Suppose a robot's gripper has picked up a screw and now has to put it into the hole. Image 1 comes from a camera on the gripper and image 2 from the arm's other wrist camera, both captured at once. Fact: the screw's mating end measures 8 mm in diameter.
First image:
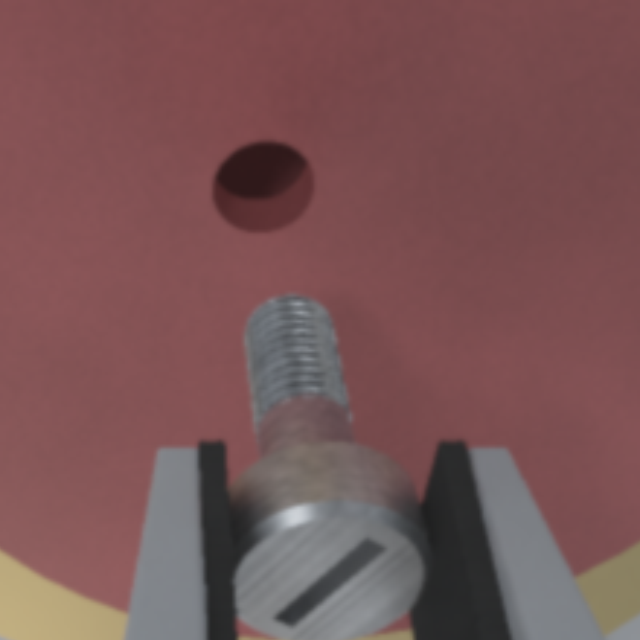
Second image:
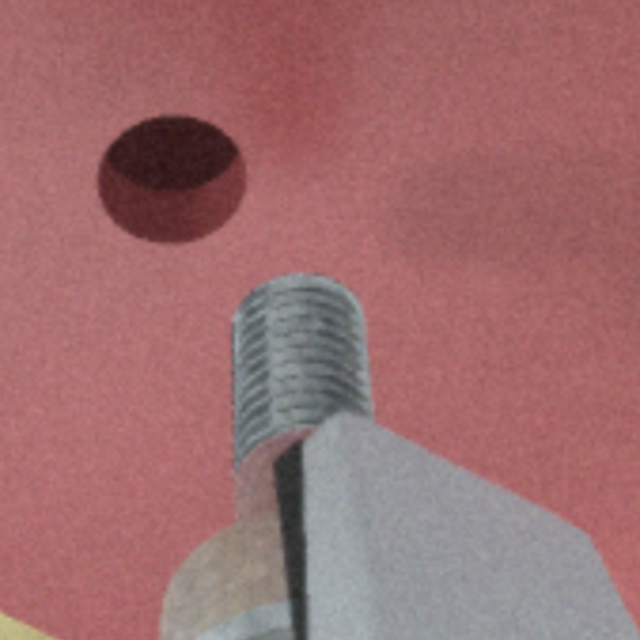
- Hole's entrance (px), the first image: [263, 188]
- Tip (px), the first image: [287, 329]
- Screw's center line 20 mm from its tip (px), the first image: [312, 482]
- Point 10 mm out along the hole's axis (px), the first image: [271, 251]
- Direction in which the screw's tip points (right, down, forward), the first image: [-0.01, -0.73, 0.68]
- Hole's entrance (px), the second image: [171, 181]
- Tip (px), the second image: [297, 324]
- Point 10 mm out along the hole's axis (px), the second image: [171, 281]
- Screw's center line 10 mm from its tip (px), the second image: [303, 436]
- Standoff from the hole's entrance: 11 mm
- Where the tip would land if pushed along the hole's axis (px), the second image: [290, 217]
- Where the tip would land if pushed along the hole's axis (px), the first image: [278, 260]
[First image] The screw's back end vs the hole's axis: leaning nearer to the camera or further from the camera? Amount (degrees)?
1° nearer
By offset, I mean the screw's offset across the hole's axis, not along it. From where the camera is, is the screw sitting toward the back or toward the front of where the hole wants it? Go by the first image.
back
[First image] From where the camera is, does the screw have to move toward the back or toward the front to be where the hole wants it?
front
